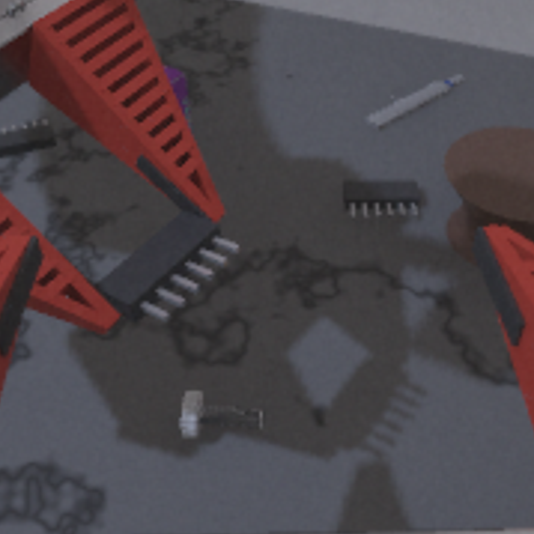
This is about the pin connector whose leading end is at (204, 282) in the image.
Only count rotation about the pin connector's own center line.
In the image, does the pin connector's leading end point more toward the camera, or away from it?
Toward
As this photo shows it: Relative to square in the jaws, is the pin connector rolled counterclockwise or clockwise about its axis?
Clockwise
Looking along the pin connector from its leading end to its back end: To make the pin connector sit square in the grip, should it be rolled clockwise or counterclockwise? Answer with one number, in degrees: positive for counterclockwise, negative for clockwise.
+4
